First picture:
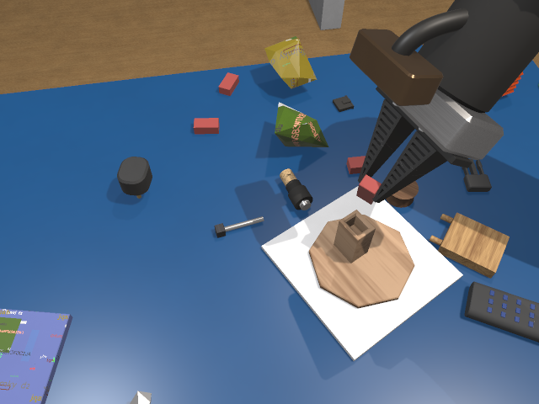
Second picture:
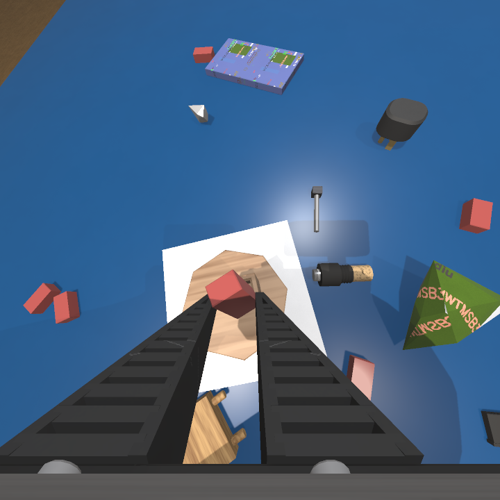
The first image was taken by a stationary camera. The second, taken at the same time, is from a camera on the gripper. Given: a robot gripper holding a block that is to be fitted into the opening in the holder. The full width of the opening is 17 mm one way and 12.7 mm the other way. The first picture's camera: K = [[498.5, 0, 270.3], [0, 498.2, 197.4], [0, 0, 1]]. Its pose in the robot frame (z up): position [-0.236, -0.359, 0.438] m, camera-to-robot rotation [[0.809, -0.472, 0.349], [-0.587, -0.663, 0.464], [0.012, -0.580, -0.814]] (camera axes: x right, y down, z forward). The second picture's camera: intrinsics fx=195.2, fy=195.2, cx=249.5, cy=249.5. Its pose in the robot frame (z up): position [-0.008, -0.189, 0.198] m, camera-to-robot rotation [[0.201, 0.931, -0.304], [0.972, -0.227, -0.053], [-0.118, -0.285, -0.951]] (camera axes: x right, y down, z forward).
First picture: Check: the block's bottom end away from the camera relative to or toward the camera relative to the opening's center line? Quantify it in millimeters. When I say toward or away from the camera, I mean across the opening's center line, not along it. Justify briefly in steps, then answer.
Tip at [367, 195], opening at [357, 224]
Gap along the axis ≈ 29.5 mm
Pushed straight in, it lands at [361, 214]
Its miss has a component of 11.1 px away from the camera
Scale that way ≈ 0.89 px/mm
Offset = 11.1 / 0.89 = 12.5 mm
Final answer: away, 12.5 mm
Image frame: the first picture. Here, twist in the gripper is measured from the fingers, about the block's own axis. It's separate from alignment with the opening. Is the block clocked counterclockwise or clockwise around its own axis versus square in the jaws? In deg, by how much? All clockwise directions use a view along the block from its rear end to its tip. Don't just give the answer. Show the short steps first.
Across its tip, its midline runs from [360, 191] to [374, 199]
Square in the fingers, that would run from [362, 188] to [371, 202]
So it's rolled about 26° counterclockwise
Final answer: counterclockwise, 26°
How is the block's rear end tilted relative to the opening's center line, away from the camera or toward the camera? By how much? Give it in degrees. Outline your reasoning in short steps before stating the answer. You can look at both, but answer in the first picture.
Tip at [367, 195]
20 mm back along its center line: [369, 187]
If it were straight, that would be at [371, 181]
The difference has a component of 5.7 px toward the camera
At about 0.93 px/mm, that's 5.7 / 0.93 = 6.1 mm
Its rear end leans asin(6.1 / 20) = 18° that way, so its tip points away from the camera
Final answer: toward, 18°
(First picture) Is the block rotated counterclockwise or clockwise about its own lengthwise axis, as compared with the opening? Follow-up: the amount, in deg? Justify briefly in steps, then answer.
Across its tip, its midline runs from [360, 191] to [374, 199]
Matched to the opening, that would run from [361, 189] to [372, 201]
So it's rolled about 18° counterclockwise
Final answer: counterclockwise, 18°
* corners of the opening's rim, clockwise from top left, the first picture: [346, 221], [356, 214], [368, 227], [358, 234]
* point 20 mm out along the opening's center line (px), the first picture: [360, 212]
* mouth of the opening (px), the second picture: [240, 291]
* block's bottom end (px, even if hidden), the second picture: [245, 303]
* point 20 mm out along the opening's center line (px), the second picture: [234, 288]
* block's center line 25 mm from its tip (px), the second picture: [226, 290]
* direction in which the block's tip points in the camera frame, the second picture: [0.33, 0.47, 0.82]
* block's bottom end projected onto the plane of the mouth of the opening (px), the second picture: [251, 304]
